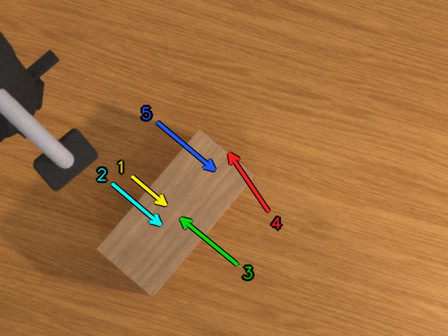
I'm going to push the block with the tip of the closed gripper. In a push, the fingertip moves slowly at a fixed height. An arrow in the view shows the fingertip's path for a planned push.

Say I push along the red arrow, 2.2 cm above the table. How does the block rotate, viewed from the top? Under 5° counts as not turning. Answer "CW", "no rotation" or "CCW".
CCW
